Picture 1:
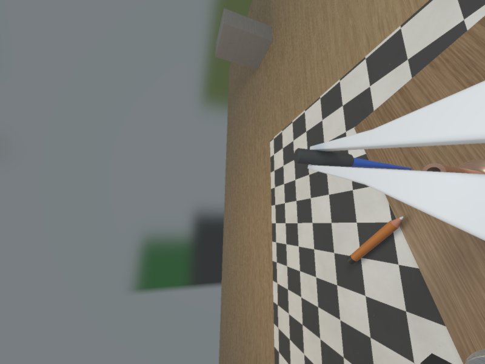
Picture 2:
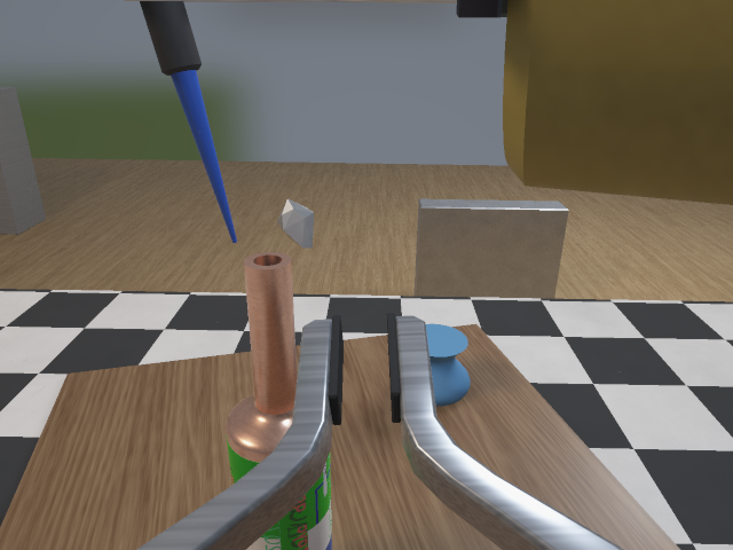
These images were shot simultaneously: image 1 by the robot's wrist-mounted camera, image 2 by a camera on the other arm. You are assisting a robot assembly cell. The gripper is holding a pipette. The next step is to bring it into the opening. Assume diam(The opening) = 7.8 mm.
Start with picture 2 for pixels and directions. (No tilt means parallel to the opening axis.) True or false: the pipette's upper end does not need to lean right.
false
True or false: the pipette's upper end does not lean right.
true
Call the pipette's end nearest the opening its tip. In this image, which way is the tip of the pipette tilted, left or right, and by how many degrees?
Right, 11.5 degrees
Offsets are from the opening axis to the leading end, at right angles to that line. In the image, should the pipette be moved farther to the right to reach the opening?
Yes
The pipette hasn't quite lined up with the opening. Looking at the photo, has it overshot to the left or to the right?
It has overshot to the left.
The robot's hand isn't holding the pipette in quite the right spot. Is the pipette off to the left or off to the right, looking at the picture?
It's off to the left.
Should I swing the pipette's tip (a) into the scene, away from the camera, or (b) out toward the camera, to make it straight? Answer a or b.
a
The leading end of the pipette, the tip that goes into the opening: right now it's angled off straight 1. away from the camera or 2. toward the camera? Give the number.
2
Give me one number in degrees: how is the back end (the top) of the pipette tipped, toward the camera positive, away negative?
-6.7°
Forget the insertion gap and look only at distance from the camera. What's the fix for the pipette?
Move it toward the camera.
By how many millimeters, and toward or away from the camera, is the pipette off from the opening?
7.5 mm away from the camera.
